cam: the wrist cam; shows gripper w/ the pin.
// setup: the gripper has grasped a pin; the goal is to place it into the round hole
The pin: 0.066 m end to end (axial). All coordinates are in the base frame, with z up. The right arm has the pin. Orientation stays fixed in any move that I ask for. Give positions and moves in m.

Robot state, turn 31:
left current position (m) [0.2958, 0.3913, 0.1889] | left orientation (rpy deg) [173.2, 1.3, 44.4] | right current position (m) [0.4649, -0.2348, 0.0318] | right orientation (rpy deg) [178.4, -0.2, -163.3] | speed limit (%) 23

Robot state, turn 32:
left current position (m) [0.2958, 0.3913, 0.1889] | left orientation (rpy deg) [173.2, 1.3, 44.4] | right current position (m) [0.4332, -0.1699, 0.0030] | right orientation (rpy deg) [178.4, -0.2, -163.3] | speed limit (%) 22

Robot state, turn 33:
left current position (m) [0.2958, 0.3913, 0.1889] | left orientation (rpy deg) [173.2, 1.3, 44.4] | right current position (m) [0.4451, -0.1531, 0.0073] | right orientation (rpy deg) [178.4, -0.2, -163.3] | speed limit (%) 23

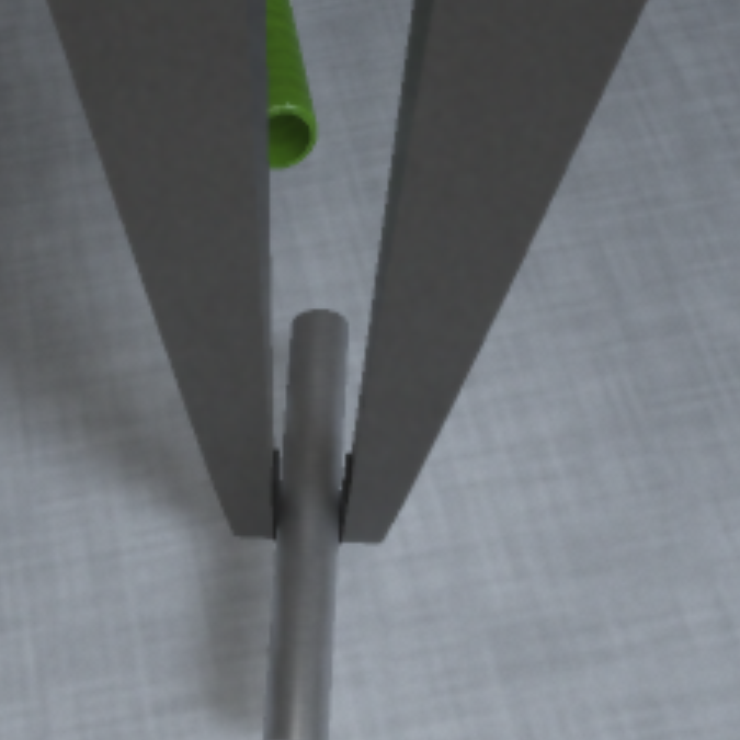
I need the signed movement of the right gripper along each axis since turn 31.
[-0.0198, 0.0817, -0.0245]

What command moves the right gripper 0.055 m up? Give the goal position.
[0.4451, -0.1531, 0.0623]
